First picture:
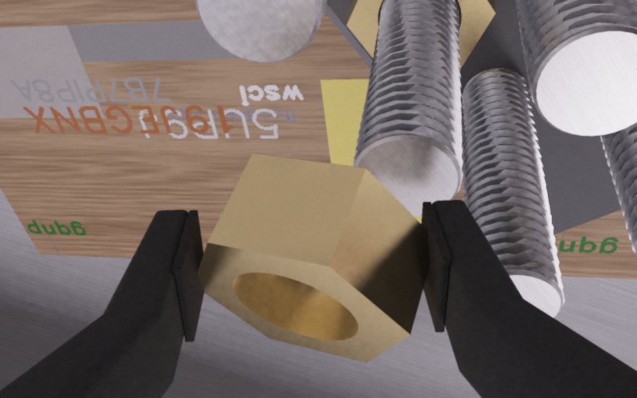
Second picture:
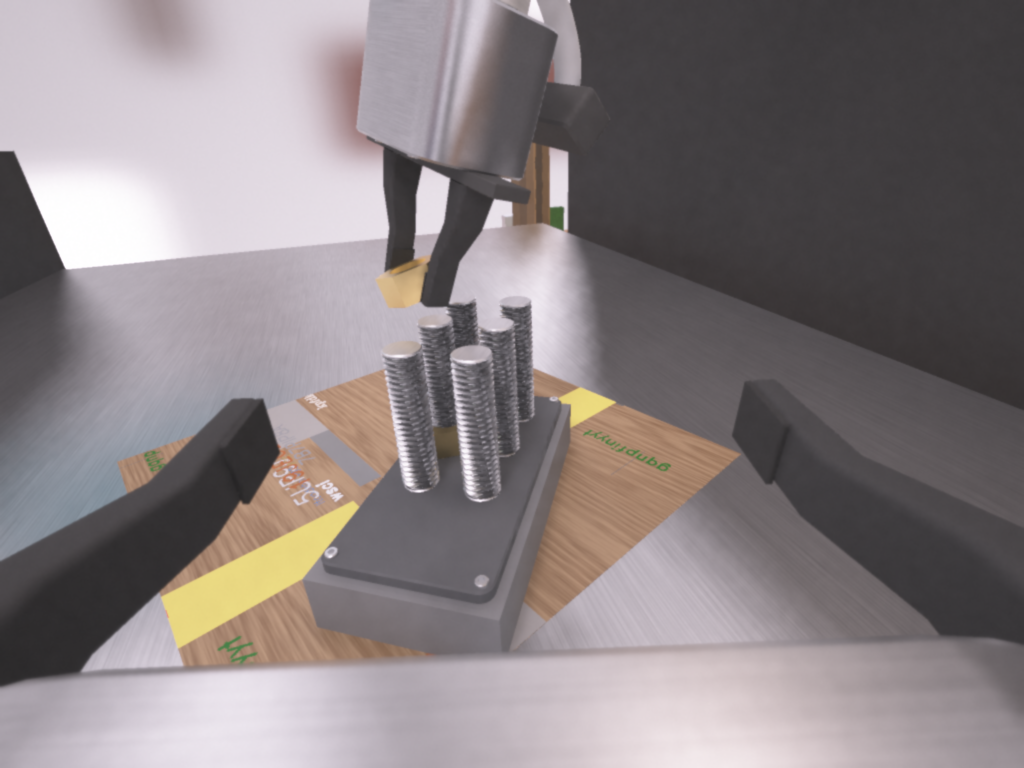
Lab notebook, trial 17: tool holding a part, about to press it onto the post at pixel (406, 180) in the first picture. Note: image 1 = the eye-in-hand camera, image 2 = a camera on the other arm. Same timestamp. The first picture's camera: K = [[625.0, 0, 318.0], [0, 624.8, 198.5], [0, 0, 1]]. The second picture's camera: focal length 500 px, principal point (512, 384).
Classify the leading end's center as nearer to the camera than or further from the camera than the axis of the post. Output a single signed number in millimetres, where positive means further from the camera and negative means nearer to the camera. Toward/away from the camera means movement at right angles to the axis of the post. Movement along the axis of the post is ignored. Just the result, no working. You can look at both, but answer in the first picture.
1.6

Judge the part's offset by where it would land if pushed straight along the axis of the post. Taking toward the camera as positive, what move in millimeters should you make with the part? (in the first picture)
1.6 mm

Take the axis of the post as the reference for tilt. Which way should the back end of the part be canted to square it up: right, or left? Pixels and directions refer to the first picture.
It should be canted right.

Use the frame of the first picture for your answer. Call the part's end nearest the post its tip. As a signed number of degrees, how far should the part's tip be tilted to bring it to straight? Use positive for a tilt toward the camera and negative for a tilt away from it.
-13.9°

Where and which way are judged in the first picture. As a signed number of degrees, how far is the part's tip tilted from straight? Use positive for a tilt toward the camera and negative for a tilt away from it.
+13.9°
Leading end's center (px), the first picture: (329, 220)
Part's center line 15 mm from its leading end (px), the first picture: (298, 297)
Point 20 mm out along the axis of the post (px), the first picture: (399, 263)
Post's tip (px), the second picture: (434, 319)
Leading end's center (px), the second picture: (420, 295)
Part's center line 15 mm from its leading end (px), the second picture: (409, 269)
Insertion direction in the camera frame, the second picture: [0.04, 0.89, 0.45]
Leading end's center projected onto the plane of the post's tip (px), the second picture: (422, 314)
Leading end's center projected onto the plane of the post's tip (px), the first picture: (337, 177)
